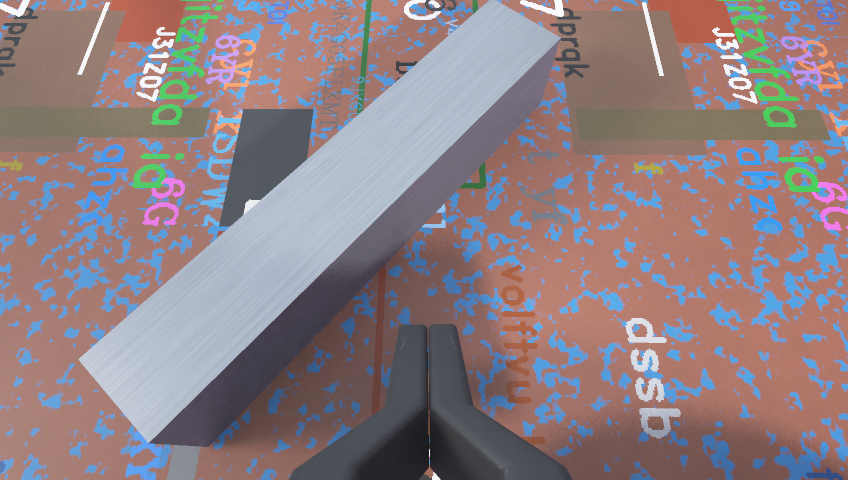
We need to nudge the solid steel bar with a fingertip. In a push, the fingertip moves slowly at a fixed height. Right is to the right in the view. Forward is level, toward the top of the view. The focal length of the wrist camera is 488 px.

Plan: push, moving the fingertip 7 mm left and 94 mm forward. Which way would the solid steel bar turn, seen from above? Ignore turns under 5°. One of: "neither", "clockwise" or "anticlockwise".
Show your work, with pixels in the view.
The push goes from (428, 357) to (407, 80).
In the view, it goes mostly up.
The center of mass is at (362, 202).
The push's line passes right of the center of mass.
Pushing up, right of the center of mass, turns it counterclockwise.
Answer: anticlockwise
